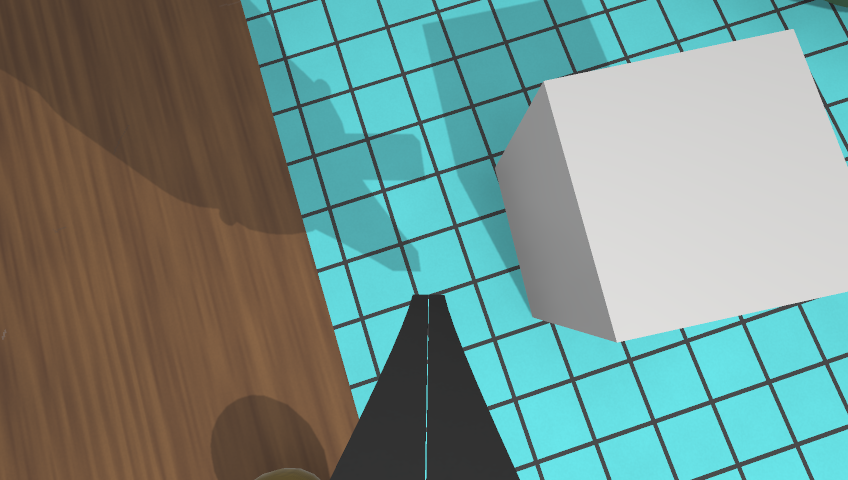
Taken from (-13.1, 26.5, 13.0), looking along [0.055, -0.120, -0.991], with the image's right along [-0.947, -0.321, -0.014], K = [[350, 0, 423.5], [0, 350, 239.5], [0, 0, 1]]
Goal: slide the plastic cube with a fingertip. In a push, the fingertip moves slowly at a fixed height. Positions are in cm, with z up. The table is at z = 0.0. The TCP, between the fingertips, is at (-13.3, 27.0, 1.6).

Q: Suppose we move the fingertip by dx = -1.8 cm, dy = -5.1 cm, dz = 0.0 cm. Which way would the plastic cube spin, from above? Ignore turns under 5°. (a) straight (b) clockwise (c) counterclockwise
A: b

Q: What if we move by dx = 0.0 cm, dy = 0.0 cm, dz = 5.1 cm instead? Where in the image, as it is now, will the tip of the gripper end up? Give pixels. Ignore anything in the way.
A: (428, 313)
